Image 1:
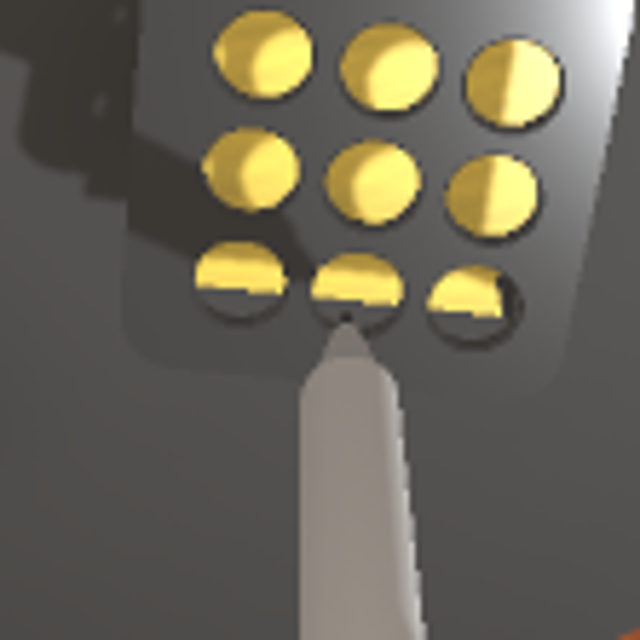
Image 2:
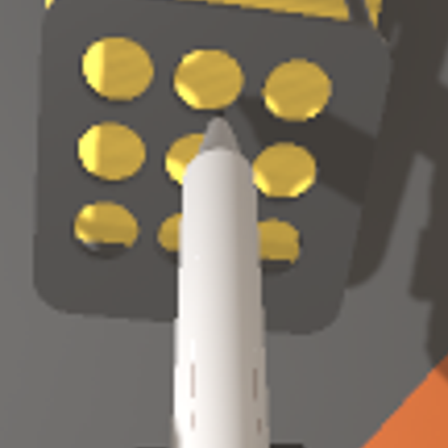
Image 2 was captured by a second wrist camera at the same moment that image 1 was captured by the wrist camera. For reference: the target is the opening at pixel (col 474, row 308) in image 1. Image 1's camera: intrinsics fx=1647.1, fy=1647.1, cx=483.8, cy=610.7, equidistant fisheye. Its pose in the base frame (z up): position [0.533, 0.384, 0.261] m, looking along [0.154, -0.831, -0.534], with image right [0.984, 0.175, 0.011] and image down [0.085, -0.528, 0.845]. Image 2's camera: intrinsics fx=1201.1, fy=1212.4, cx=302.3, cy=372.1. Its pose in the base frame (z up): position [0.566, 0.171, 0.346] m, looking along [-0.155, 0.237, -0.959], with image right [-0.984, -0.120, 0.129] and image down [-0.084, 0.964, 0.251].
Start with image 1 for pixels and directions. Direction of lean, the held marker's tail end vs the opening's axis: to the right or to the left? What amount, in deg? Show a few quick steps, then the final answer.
Leading end at (345, 315)
50 mm back along its center line: (352, 458)
If it were straight, that would be at (346, 469)
The difference has a component of 7.1 px to the right
At about 7.09 px/mm, that's 7.1 / 7.09 = 1.0 mm
Its tail end leans asin(1.0 / 50) = 1° that way, so its leading end points to the left
Answer: right, 1°
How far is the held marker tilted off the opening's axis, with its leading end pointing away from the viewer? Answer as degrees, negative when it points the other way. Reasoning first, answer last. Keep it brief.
If it were straight, the held marker would be seen about 26° from end-on
It's seen about 24° from end-on
Its tail end leans 26 - 24 = 2° toward the viewer, so its leading end points away from the viewer
Answer: 2
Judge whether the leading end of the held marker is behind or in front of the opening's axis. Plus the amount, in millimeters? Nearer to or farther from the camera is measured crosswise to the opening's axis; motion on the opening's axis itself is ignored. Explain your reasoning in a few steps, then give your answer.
Image 1: leading end at (345, 315), opening at (474, 308)
Image 2: leading end at (219, 110), opening at (117, 72)
Let g be the gap along the axis, d the offset away from image 1's camera, and s the offset to the right in image 1
s ≈ -22.1 mm
In image 1 it looks -2.5 mm out along the axis: 0.44 g + 0.9 d + 0.08 s = -2.5
In image 2 it looks 4.4 mm out along the axis: 0.39 g - 0.89 d + 0.24 s = 4.4
Solving: g = 10.9 mm, d = -6.1 mm
Answer: in front, 6.1 mm
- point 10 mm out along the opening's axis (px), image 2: (115, 91)
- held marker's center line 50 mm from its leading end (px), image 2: (219, 230)
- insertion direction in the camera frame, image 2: [-0.08, -0.59, 0.80]
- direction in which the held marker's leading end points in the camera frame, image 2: [-0.06, -0.62, 0.78]
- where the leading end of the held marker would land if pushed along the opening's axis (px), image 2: (218, 90)
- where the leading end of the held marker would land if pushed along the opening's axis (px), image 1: (345, 288)
